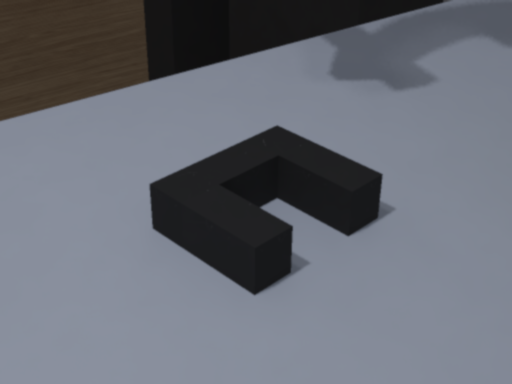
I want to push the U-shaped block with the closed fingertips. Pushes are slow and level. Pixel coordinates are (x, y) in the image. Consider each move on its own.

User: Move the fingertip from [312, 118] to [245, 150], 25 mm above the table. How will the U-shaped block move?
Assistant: It slides, and turns counterclockwise by about 15° (seen from above).

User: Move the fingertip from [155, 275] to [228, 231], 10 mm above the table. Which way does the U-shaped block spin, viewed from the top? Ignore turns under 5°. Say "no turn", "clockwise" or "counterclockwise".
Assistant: no turn
